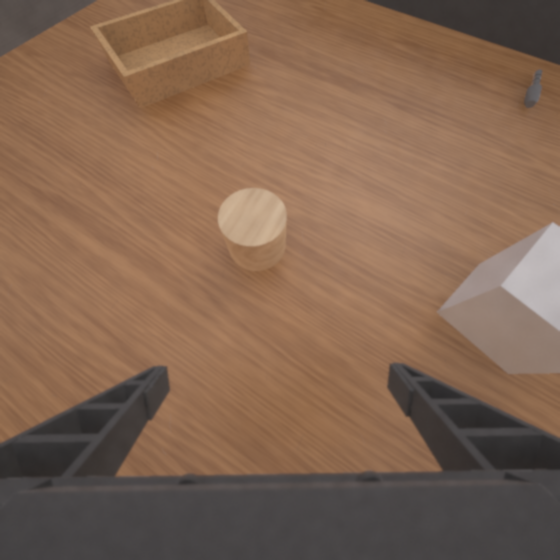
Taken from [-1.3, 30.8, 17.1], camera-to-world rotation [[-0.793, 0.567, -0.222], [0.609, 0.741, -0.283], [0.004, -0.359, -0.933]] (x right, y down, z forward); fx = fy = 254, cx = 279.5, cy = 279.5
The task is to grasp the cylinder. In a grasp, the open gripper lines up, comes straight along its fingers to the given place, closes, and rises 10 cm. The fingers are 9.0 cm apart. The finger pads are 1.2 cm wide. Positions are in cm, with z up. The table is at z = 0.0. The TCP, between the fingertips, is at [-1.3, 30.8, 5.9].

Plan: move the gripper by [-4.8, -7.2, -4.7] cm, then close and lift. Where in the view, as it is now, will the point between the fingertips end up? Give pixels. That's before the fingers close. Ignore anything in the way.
[270, 245]

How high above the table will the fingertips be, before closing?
1.2 cm

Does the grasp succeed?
Yes.

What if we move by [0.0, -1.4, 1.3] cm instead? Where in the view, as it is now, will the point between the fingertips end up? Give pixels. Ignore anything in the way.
[257, 346]

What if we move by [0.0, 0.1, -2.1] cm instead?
[279, 377]
